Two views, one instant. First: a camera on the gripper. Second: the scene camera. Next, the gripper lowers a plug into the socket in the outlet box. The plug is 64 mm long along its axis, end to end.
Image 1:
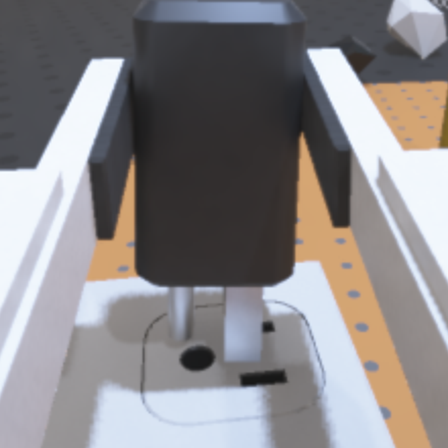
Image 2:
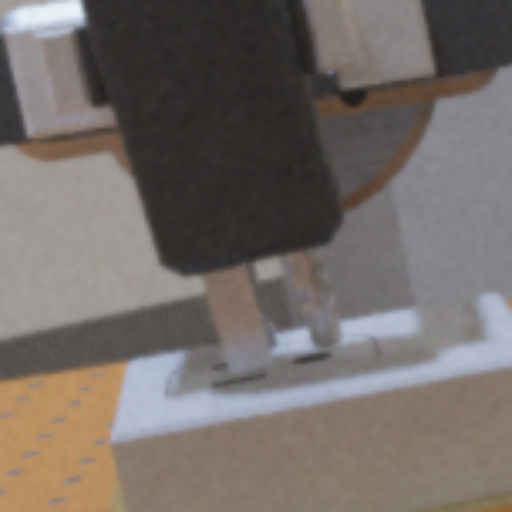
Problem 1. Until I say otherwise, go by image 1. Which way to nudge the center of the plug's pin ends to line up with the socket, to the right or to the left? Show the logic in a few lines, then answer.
Tip at (212, 334), socket at (230, 354)
Gap along the axis ≈ 2.0 mm
Pushed straight in, it lands at (213, 344)
Its miss has a component of 16.2 px to the left
Scale that way ≈ 5.48 px/mm
Offset = 16.2 / 5.48 = 3.0 mm
Answer: right
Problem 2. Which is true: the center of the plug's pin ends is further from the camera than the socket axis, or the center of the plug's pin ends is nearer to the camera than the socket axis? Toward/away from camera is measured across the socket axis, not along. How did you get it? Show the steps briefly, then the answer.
Image 1: tip at (212, 334), socket at (230, 354)
Image 2: tip at (289, 352), socket at (273, 365)
Let g be the gap along the axis, d the offset away from image 1's camera, and s the offset to the right in image 1
s ≈ -2.9 mm
In image 1 it looks 3.4 mm out along the axis: 0.77 g + 0.64 d + 0.01 s = 3.4
In image 2 it looks 1.4 mm out along the axis: 0.98 g - 0.2 d + 0.01 s = 1.4
Solving: g = 2.0 mm, d = 2.9 mm
Answer: further
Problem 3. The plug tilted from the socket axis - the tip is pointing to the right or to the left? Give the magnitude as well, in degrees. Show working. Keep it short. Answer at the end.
Tip at (212, 334)
50 mm back along its center line: (217, 73)
If it were straight, that would be at (197, 73)
The difference has a component of 20.1 px to the right
At about 5.94 px/mm, that's 20.1 / 5.94 = 3.4 mm
Its upper end leans asin(3.4 / 50) = 4° that way, so its tip points to the left
Answer: left, 4°
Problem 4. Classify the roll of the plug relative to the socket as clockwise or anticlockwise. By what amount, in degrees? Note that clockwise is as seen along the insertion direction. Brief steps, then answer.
Across its tip, its midline runs from (168, 334) to (257, 334)
Matched to the socket, that would run from (168, 336) to (256, 332)
So it's rolled about 3° clockwise
Answer: clockwise, 3°
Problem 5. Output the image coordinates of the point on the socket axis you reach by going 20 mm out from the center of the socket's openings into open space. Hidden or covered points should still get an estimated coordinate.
(224, 254)
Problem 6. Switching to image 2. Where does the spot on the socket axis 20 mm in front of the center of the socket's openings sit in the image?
(245, 237)
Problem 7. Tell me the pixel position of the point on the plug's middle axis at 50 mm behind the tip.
(193, 25)
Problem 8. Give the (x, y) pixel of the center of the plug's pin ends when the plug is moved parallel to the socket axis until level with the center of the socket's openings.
(292, 365)
